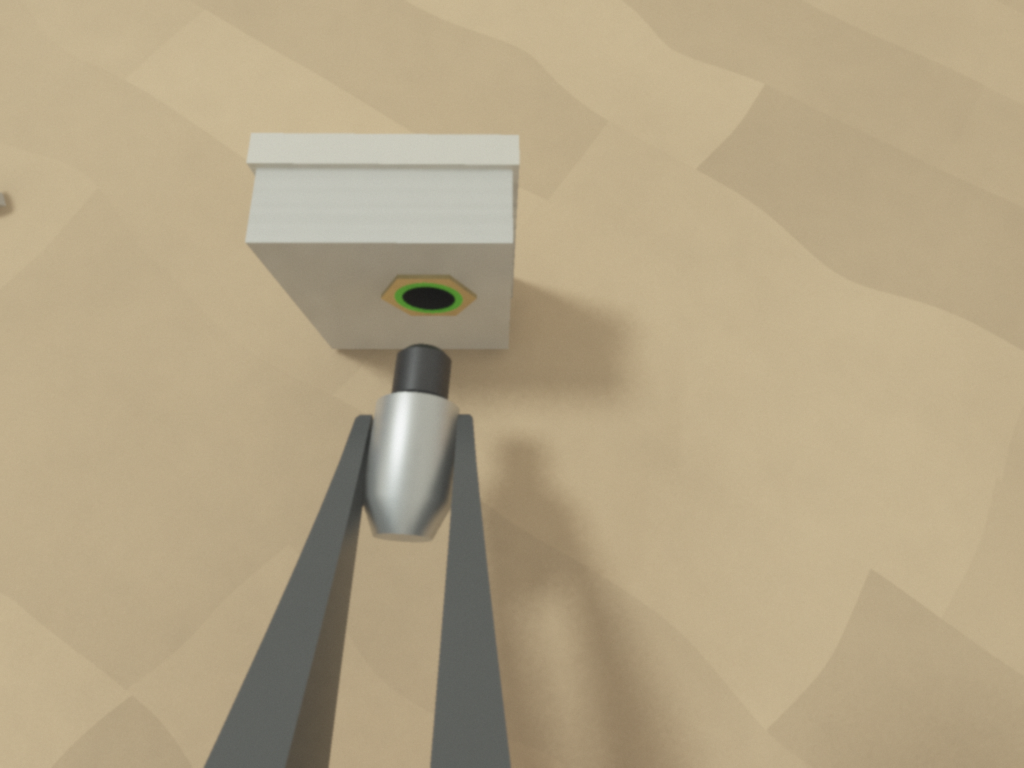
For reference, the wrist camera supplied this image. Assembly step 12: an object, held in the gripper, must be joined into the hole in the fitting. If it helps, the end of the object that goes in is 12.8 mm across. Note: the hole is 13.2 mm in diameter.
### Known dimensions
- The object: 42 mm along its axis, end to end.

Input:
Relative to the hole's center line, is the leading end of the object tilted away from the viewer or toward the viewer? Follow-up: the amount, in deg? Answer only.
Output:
6 deg away

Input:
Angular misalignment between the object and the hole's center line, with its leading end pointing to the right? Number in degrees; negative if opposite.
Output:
+4

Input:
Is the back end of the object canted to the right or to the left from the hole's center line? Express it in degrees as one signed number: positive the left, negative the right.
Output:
+4

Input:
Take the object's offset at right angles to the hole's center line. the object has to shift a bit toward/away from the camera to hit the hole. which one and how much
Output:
away, 3.0 mm

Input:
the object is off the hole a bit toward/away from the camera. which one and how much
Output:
toward, 3.0 mm

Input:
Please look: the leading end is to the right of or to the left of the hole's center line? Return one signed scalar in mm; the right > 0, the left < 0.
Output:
-0.4
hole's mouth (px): (428, 298)
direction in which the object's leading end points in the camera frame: [0.05, -0.92, 0.40]
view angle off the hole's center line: 64 deg
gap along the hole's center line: 15.4 mm
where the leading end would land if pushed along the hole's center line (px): (427, 293)
